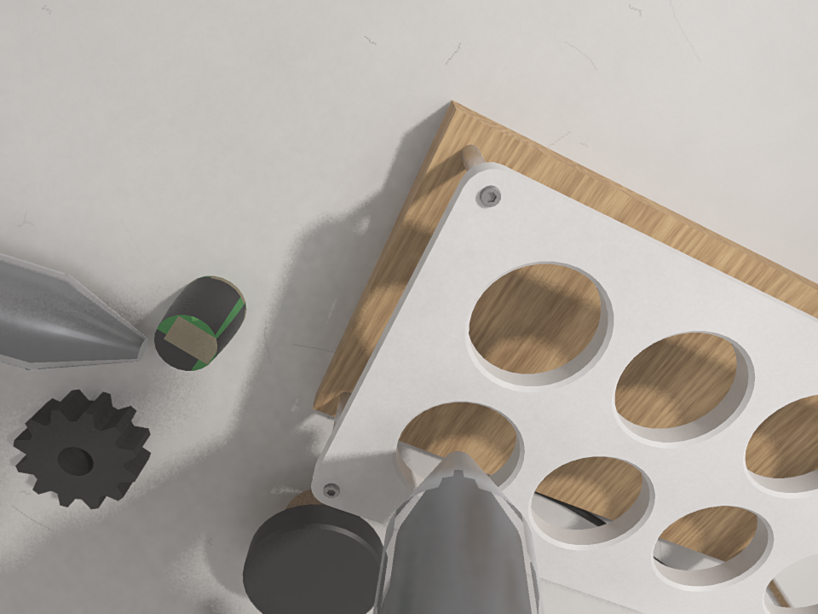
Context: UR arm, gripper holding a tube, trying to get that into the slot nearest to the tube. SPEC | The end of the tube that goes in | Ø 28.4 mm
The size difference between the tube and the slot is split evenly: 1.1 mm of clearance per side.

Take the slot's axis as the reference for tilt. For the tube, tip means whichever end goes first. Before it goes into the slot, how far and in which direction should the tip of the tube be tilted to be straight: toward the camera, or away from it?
5° toward the camera

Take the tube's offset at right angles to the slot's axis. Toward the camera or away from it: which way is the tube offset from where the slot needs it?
Toward

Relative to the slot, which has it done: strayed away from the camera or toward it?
toward

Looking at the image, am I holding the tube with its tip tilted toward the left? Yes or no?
No

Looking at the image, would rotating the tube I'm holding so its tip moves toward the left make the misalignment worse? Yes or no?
No
